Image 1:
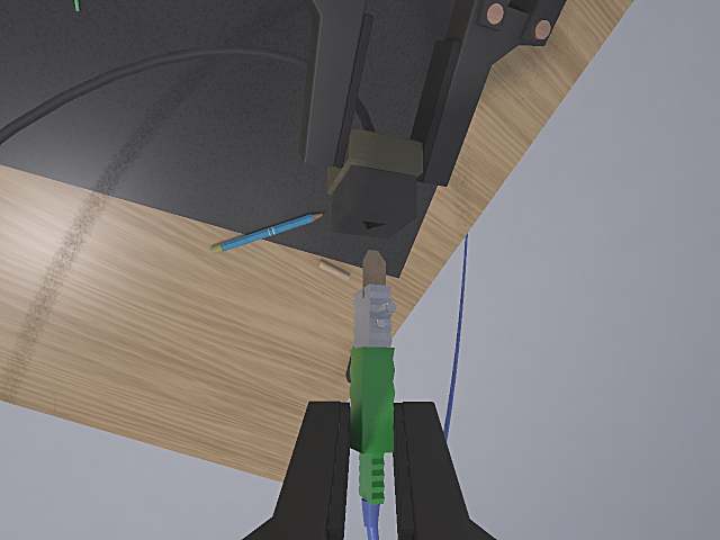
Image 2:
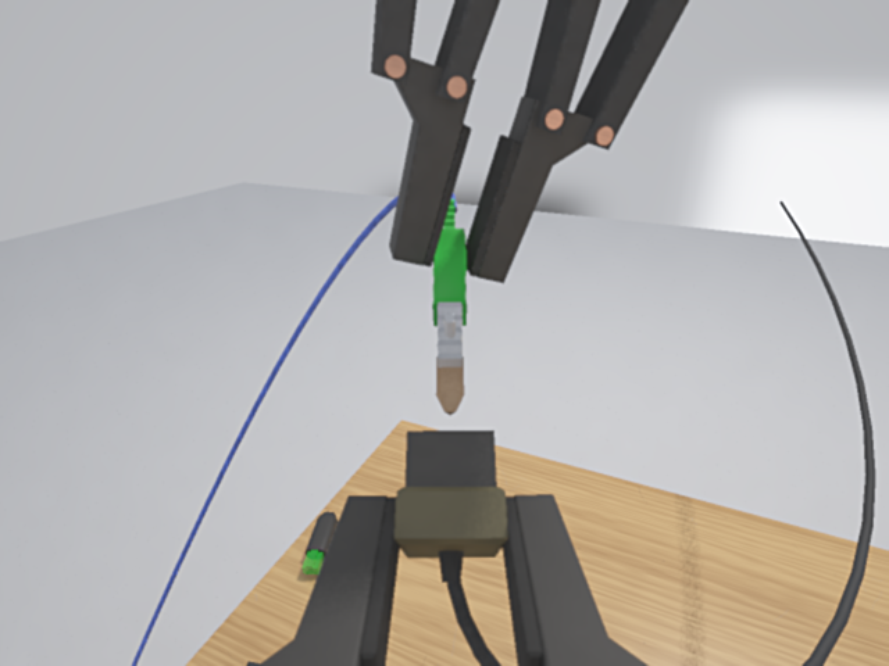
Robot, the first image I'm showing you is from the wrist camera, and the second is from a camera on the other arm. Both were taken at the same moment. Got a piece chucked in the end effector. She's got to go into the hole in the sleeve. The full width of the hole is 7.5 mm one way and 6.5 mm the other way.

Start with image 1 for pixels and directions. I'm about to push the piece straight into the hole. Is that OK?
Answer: Yes. It's lined up and straight, so slide it straight in.
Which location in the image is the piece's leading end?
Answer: [372, 251]
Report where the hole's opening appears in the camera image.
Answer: [372, 225]
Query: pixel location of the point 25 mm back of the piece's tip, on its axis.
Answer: [371, 336]
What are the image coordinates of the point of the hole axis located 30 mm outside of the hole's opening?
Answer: [371, 325]
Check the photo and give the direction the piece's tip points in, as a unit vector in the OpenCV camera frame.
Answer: [0.01, -0.97, 0.24]
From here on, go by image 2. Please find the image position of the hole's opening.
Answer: [450, 444]
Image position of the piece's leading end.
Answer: [450, 413]
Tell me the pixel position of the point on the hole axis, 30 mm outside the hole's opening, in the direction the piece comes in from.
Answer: [450, 336]
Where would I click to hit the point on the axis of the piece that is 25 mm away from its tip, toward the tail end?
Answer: [449, 326]
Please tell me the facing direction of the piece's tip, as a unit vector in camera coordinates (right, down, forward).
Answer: [0.01, 0.87, -0.49]
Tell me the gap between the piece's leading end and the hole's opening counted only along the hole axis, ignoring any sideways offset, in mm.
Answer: 8
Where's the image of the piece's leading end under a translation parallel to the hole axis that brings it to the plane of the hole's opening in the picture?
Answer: [450, 444]
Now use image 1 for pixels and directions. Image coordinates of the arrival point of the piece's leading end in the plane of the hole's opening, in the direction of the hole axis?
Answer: [372, 225]
